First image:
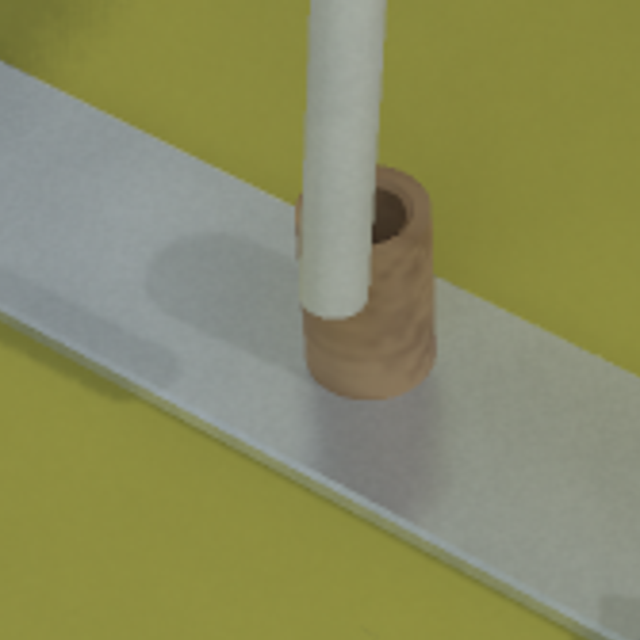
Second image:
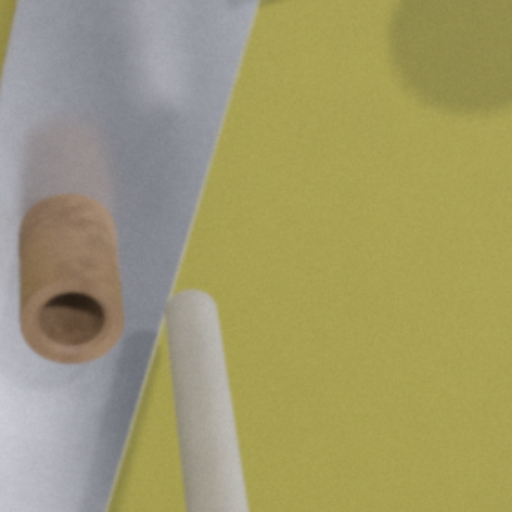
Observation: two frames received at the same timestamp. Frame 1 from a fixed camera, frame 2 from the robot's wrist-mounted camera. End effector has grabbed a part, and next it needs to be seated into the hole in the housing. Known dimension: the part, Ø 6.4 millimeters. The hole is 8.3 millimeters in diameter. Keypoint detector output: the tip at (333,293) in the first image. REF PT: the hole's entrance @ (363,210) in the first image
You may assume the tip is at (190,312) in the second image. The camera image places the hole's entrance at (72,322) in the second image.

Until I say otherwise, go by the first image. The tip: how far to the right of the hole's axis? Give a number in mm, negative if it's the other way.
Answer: -3
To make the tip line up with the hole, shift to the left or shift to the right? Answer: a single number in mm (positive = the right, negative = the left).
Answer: 3
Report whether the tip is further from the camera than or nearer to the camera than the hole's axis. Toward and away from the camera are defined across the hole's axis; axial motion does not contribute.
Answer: Nearer
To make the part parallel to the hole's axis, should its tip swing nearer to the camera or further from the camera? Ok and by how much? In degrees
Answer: Nearer, 1°
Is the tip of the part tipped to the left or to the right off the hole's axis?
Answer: Left
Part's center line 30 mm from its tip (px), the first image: (345,49)
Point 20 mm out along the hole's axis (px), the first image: (354,51)
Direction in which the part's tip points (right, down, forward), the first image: [-0.07, 0.70, 0.71]
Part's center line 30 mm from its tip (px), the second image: (209,456)
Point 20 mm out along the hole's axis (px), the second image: (77,425)
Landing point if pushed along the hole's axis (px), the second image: (188,295)
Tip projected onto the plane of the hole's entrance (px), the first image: (335,320)
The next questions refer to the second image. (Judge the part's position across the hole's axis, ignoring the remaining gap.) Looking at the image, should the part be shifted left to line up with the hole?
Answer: Yes
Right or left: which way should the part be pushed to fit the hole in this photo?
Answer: It should be pushed to the left.
